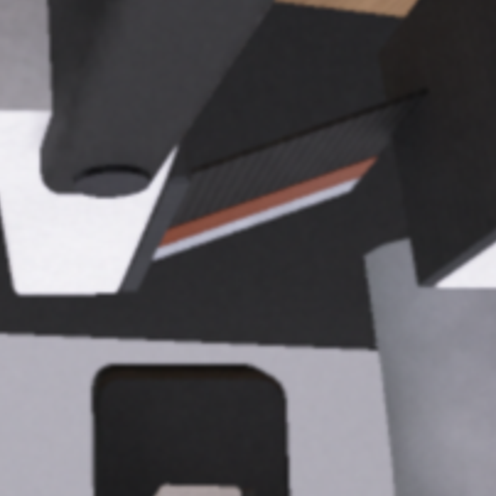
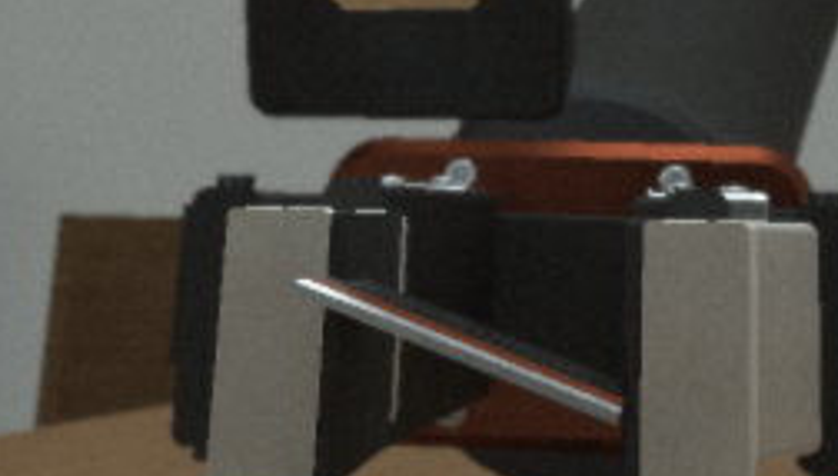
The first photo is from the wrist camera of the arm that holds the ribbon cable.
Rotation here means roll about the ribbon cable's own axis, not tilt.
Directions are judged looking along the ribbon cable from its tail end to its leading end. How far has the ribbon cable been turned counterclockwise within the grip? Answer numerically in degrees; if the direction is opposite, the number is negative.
19
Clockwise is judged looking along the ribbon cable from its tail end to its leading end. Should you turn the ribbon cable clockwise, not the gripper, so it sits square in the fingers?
Yes
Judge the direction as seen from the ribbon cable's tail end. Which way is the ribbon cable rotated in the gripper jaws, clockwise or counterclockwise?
Counterclockwise
